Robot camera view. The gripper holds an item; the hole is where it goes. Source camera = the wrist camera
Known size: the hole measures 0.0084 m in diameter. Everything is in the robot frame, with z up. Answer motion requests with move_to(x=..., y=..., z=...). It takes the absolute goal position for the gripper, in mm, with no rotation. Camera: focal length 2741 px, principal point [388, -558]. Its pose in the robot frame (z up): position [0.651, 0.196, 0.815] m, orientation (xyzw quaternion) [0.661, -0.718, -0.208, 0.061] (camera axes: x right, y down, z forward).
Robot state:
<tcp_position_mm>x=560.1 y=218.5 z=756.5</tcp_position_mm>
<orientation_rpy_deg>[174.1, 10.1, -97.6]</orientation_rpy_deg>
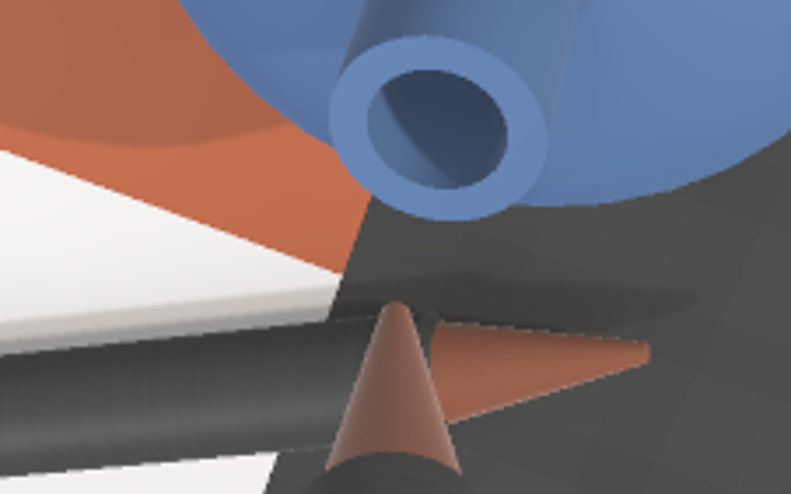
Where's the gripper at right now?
x=560.1 y=218.5 z=756.5
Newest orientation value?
[174.1, 10.1, -97.6]
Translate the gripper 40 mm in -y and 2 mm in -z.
move_to(x=560.1, y=178.5, z=754.5)
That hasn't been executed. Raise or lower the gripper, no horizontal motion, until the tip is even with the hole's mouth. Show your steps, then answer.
Now at x=560.1 y=218.5 z=756.5
Move by x=0.0 y=0.0 z=-15.5
x: 560.1 + 0.0 = 560.1
y: 218.5 + 0.0 = 218.5
z: 756.5 - 15.5 = 741.0
Answer: move_to(x=560.1, y=218.5, z=741.0)
